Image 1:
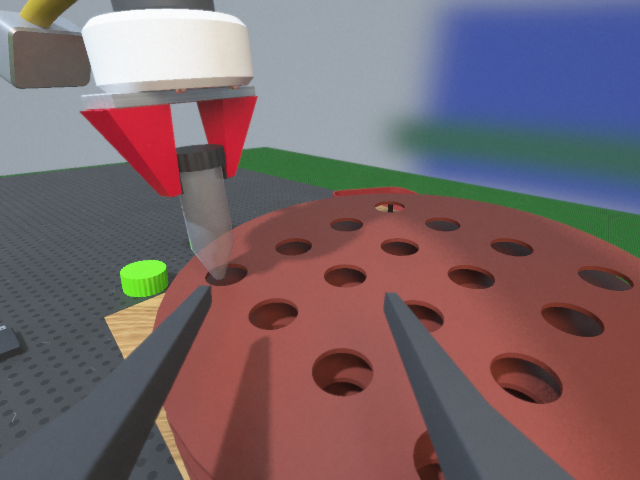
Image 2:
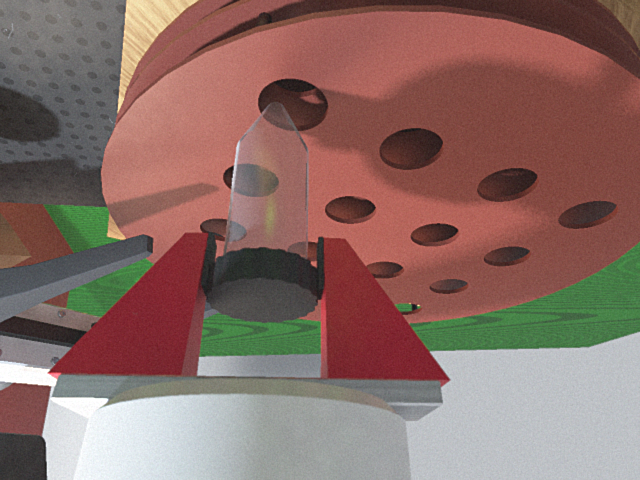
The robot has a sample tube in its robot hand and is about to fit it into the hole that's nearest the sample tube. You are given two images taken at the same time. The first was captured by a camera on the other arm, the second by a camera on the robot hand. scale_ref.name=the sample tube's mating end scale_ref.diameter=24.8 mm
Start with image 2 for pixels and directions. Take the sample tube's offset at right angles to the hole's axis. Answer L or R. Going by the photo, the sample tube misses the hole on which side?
L
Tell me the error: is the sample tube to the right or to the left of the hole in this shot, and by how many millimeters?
To the left, 6.2 millimeters
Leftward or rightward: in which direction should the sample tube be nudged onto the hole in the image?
Rightward
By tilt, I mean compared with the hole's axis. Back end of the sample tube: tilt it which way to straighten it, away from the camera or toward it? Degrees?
Away from the camera, 3°
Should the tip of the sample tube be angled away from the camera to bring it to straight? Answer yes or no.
no
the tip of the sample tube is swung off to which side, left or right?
left
